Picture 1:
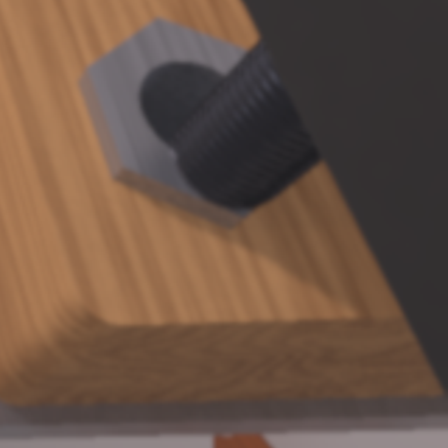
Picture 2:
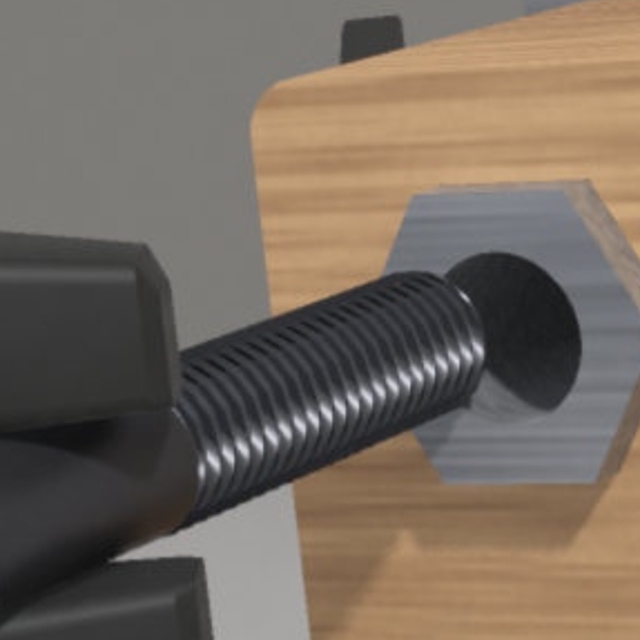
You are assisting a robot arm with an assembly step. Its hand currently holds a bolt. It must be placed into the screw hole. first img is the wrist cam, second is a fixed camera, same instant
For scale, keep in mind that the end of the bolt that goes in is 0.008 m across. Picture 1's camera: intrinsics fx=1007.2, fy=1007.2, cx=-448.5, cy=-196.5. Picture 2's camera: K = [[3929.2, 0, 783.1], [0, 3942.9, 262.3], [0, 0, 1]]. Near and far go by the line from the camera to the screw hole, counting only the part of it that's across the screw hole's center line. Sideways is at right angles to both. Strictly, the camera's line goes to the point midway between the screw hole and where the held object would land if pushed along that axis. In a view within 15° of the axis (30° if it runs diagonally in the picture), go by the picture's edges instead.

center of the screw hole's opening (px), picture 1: (198, 110)
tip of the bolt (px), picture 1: (222, 163)
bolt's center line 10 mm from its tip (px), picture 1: (274, 115)
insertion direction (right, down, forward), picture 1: [0.12, 0.63, 0.76]
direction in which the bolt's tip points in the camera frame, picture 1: [0.12, 0.63, 0.76]
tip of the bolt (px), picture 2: (424, 341)
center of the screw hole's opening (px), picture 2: (502, 338)
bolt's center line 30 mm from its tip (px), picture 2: (103, 470)
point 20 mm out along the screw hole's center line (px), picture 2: (305, 421)
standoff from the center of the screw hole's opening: 0.0 cm
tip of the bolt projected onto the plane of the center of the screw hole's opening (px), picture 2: (426, 340)
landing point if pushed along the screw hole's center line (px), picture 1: (221, 164)

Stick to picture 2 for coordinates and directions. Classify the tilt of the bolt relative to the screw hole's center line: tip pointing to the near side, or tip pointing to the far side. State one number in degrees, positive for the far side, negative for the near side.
0.0

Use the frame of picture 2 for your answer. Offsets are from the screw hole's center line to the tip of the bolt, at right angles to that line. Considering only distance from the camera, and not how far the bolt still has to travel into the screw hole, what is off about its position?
It is too far from the camera

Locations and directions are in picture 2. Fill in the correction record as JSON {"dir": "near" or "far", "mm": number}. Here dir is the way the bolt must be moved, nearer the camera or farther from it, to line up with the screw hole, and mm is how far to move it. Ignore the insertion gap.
{"dir": "near", "mm": 4}
